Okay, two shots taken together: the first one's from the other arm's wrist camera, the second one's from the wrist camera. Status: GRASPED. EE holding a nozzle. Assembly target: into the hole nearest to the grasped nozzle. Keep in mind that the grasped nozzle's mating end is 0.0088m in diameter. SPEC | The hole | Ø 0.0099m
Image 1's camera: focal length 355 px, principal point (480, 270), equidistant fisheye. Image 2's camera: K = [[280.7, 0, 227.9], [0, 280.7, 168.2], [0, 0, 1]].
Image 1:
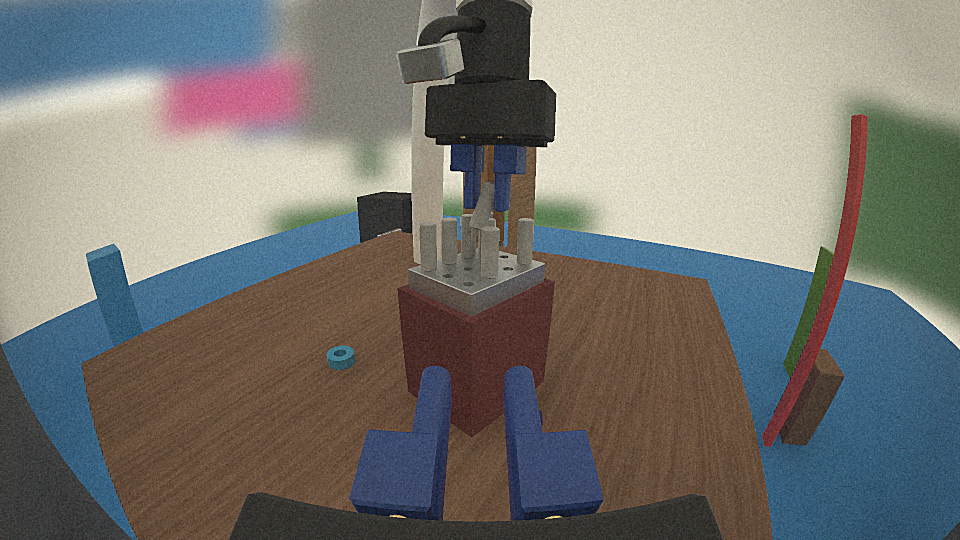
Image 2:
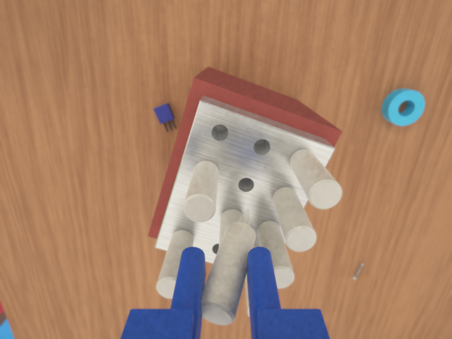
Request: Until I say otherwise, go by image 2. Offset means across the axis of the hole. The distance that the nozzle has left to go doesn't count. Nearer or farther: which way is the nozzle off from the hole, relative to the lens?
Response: Farther

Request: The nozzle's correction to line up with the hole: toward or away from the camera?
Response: Toward

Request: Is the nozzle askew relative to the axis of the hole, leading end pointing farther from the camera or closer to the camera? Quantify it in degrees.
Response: closer, 11.6°

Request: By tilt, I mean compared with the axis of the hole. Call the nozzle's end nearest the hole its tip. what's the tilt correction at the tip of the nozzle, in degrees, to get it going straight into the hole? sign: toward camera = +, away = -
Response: -11.6°

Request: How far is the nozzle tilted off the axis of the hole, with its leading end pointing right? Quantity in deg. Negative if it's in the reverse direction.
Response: 17.4

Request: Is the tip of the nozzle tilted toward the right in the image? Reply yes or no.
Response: yes
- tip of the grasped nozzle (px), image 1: (470, 244)
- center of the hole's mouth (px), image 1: (468, 268)
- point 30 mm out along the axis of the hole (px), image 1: (468, 238)
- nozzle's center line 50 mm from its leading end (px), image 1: (489, 193)
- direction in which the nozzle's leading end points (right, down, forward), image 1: [-0.35, 0.91, 0.22]
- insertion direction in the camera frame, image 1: [-0.01, 0.94, 0.34]
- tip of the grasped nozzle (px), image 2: (248, 209)
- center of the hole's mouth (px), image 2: (246, 184)
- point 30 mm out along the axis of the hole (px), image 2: (249, 210)
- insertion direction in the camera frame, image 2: [0.00, -0.39, 0.92]
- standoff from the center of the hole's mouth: 23.2 mm
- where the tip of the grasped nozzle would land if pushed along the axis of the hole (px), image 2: (245, 190)
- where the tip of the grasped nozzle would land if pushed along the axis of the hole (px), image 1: (470, 267)
